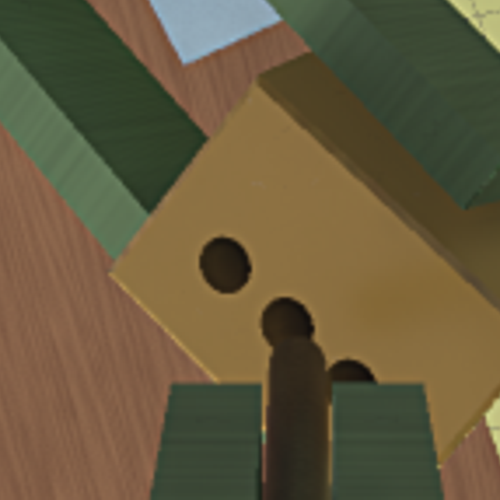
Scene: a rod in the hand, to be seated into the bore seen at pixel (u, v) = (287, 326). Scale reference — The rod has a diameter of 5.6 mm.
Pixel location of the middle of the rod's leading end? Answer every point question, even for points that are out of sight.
(297, 365)

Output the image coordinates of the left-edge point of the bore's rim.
(260, 322)

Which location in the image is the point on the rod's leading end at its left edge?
(268, 365)

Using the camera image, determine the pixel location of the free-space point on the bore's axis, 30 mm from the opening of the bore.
(156, 427)

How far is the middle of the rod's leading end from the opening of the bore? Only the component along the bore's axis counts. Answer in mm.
9.9 mm

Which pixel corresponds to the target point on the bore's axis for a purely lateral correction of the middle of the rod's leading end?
(248, 356)

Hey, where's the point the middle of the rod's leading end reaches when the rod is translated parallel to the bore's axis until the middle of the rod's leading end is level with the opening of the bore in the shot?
(334, 334)

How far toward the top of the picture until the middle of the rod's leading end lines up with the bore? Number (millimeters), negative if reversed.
+0.3

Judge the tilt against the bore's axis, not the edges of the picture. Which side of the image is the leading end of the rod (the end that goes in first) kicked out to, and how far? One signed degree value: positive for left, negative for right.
22°

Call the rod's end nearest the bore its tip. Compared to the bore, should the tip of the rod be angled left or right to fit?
Right.
